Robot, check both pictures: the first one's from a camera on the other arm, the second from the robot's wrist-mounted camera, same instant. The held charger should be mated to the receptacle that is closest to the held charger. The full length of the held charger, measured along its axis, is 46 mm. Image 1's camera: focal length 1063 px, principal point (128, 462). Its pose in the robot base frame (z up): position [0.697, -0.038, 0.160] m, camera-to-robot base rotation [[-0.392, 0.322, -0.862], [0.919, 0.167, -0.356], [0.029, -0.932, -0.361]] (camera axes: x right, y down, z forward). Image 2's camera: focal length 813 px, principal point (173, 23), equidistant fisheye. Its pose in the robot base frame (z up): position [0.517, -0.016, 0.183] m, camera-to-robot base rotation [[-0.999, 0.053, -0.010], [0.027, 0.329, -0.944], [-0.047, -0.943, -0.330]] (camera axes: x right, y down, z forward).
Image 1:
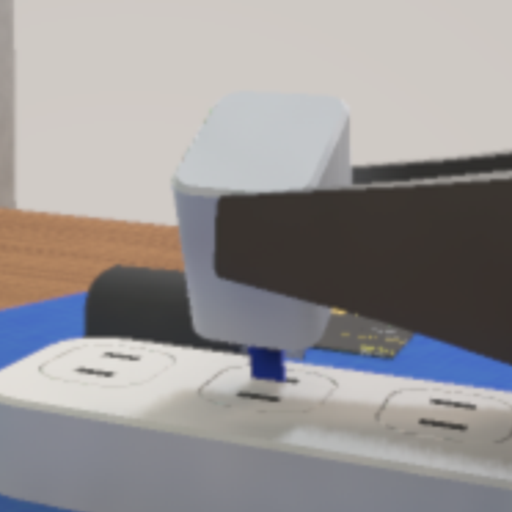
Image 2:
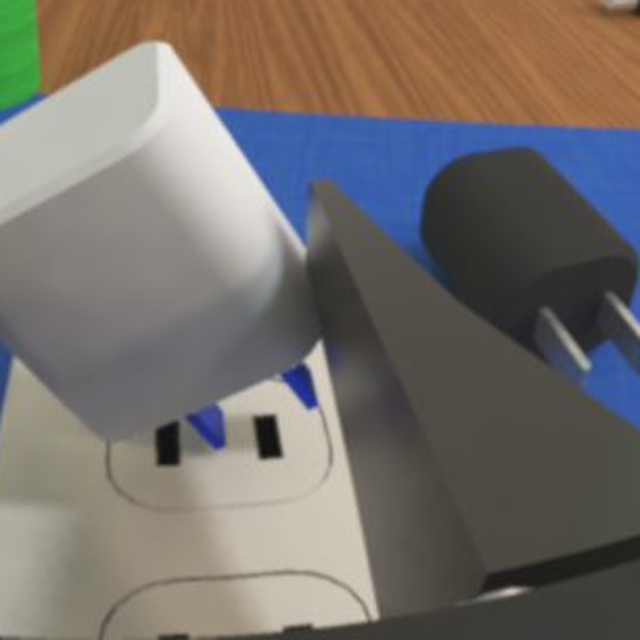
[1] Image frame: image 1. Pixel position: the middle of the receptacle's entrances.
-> (268, 387)

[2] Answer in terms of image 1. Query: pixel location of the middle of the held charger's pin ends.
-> (278, 356)

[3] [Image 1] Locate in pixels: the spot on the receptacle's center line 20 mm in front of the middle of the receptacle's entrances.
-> (277, 279)

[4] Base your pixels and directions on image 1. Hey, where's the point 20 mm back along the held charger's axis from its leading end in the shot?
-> (271, 272)

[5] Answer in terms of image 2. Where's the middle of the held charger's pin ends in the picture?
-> (265, 412)

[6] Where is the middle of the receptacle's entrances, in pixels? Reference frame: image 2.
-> (217, 440)

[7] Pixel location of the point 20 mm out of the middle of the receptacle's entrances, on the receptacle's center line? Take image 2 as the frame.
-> (215, 325)

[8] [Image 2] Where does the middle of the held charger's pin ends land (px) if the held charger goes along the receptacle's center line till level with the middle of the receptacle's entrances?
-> (264, 435)

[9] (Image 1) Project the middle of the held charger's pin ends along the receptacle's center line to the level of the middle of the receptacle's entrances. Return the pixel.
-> (276, 379)

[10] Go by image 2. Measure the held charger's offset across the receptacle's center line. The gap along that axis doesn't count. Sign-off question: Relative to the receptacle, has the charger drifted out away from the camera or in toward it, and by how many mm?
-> Out away from the camera, 0.7 mm

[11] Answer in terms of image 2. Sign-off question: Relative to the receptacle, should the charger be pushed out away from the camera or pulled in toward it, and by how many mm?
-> In toward the camera, 0.7 mm

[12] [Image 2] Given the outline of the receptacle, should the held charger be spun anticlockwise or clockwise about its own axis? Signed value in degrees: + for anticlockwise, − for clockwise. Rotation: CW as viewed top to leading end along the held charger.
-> 0.4

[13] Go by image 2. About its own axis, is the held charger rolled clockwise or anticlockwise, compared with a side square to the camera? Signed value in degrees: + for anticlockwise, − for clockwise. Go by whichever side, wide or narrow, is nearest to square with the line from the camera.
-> -22.4

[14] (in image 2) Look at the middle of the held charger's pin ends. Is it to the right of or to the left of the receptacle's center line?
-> right

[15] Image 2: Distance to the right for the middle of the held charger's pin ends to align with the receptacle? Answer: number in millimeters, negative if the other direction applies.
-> -6.0
